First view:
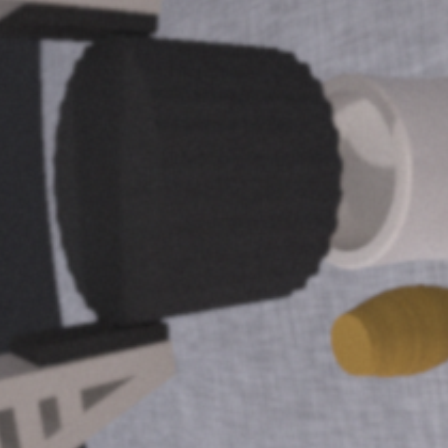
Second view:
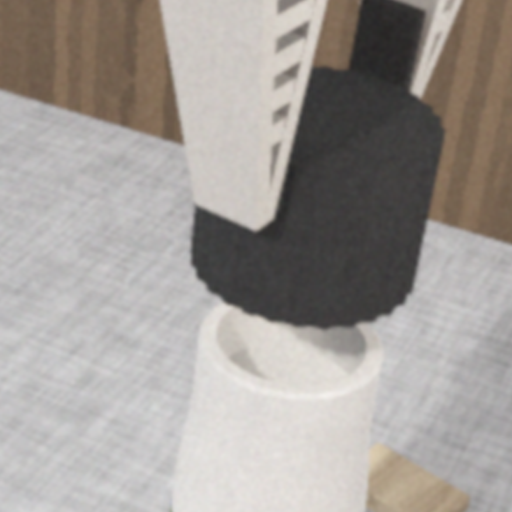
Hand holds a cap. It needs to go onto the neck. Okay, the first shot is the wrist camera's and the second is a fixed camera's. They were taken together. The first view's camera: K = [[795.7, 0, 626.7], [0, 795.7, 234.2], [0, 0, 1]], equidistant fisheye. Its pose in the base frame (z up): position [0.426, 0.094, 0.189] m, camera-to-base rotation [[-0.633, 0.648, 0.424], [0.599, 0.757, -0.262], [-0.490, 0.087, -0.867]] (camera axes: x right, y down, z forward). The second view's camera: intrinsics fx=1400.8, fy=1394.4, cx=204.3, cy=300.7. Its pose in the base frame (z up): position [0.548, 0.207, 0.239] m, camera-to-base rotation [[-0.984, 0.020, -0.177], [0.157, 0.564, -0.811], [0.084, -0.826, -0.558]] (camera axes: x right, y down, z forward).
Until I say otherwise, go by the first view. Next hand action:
It's lined up and straight, so guide it straight on.
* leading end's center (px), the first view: x=264, y=173
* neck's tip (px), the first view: x=341, y=171
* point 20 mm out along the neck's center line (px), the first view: x=230, y=176
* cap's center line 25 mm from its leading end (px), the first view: x=102, y=180
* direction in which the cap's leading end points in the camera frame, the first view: [0.49, -0.08, 0.87]
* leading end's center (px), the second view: x=302, y=264
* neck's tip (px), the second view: x=291, y=339
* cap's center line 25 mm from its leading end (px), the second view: x=324, y=119
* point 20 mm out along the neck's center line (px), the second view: x=307, y=232
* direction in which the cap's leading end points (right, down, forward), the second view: [-0.09, 0.83, 0.56]
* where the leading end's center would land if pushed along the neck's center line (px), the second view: x=291, y=338
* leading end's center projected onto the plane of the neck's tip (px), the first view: x=340, y=170
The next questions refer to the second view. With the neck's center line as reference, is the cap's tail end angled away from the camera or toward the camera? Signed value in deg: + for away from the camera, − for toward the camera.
0.2
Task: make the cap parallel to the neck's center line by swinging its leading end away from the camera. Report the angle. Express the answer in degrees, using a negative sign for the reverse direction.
0.2
